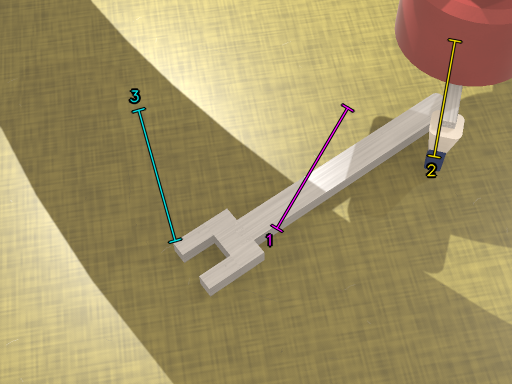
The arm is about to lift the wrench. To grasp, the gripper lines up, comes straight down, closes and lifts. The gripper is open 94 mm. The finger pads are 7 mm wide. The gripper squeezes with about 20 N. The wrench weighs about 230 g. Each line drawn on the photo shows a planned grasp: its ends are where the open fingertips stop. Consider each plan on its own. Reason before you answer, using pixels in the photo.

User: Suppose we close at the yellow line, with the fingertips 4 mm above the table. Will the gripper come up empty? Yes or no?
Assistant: Open fingertips: (434, 156) and (454, 40)
Way in: clear.
The fingers overlap it by 5 mm from their tips.
They only catch its edge, so the first finger pushes it aside.
Answer: Yes

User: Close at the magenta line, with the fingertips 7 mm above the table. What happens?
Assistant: Open fingertips: (276, 228) and (347, 107)
Way in: a finger hits the wrench at (270, 224).
Answer: A finger hits the wrench on the way in.
